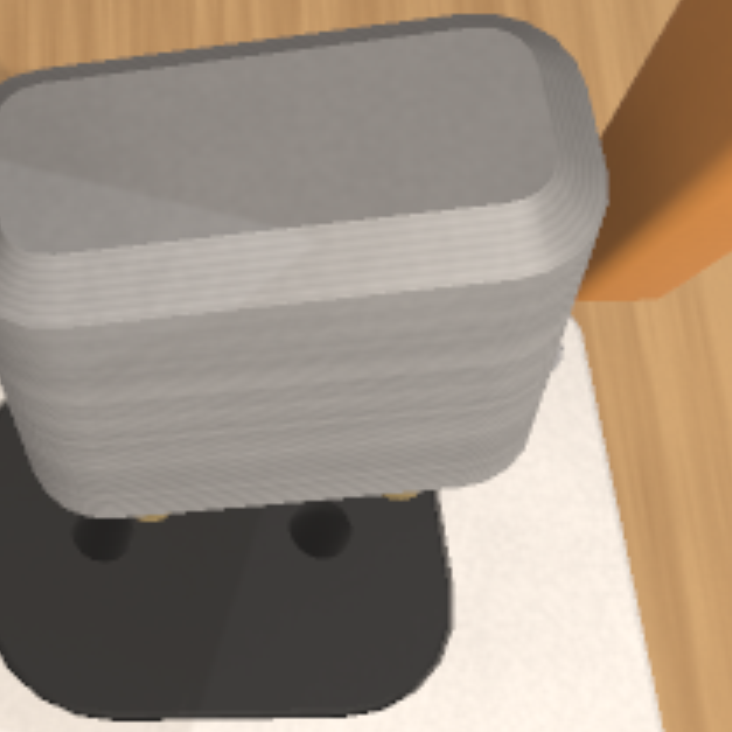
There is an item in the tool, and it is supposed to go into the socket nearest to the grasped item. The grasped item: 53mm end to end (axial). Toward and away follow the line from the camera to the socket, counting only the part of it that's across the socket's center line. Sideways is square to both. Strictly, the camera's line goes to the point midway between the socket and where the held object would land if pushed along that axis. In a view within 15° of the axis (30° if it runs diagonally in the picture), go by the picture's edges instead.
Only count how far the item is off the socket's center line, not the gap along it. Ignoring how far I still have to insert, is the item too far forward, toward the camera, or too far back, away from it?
It's too far forward.
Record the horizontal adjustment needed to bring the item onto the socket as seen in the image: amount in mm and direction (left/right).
2 mm left
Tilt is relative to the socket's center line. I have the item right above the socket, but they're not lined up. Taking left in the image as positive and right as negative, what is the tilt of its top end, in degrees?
10°
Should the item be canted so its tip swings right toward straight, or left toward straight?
Left
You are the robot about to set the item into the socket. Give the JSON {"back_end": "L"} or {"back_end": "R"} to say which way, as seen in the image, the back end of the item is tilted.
{"back_end": "L"}
